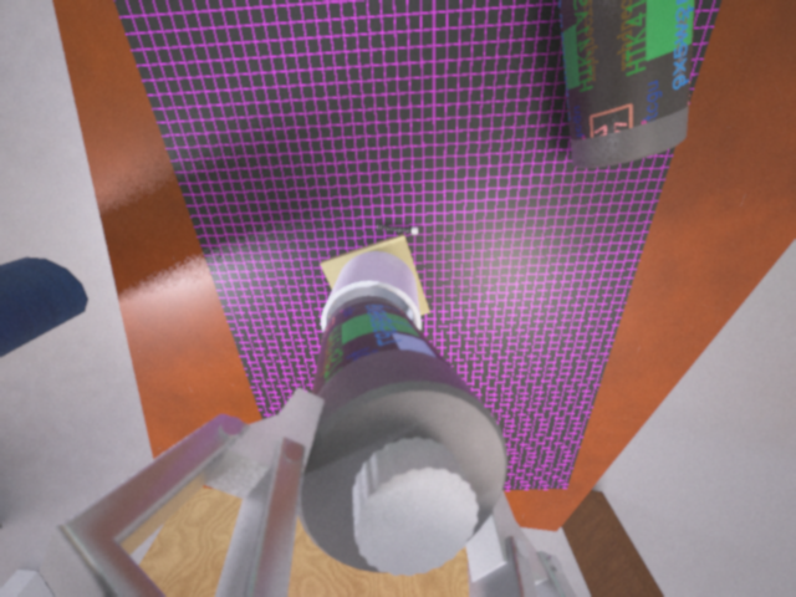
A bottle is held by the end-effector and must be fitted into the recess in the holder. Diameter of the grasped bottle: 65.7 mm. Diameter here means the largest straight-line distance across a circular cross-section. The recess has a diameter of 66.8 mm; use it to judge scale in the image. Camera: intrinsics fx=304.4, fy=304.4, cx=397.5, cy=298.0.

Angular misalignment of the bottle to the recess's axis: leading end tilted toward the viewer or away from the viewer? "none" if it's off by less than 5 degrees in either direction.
Away
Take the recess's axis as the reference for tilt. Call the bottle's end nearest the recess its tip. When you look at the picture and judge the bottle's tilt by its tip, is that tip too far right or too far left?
The tip is too far left.
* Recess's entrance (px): (371, 326)
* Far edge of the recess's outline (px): (366, 360)
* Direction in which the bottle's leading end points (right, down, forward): [-0.18, -0.19, 0.96]
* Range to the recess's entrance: 23.7 cm
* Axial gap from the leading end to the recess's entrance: 15.6 mm
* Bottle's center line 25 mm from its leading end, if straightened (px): (365, 361)
